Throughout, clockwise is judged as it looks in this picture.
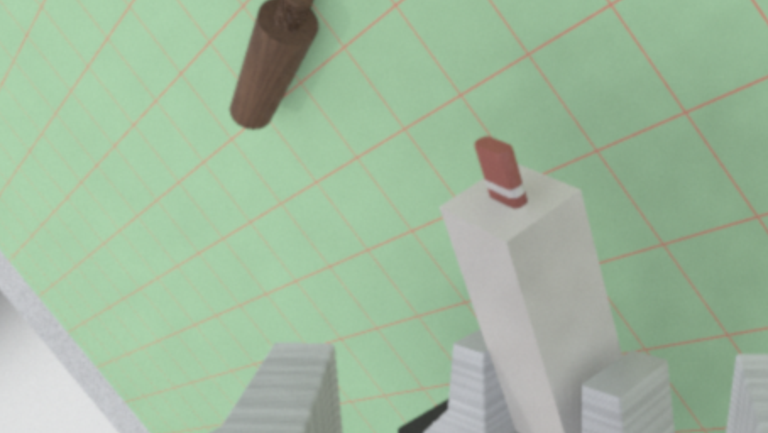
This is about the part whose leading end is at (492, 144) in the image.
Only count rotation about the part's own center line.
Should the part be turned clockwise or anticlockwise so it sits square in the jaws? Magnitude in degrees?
Anticlockwise, 15 deg
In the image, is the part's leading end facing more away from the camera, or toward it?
Toward
